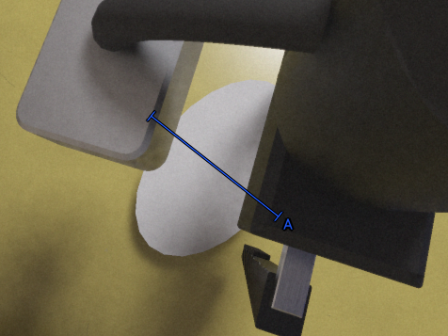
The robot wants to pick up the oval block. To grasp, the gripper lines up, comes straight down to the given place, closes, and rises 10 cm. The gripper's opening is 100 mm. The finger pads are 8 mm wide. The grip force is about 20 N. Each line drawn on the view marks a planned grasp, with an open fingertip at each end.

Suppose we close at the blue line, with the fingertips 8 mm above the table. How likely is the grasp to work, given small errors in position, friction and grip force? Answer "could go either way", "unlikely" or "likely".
likely
